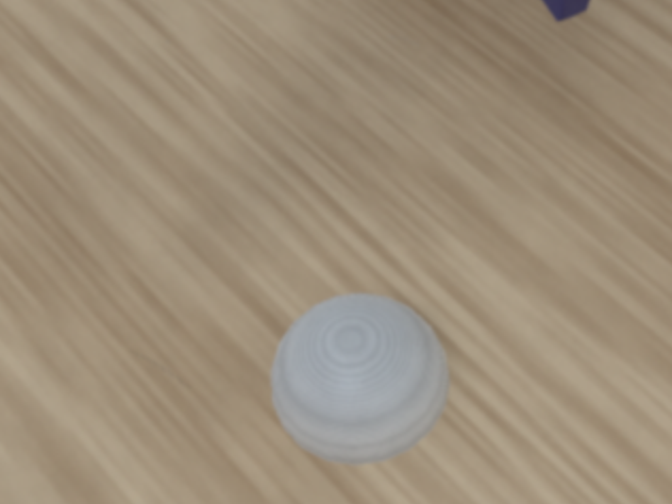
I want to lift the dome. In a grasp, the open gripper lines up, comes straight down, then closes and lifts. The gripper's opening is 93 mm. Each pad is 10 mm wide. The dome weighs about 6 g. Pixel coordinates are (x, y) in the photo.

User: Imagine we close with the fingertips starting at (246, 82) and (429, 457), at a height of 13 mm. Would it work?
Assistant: No.
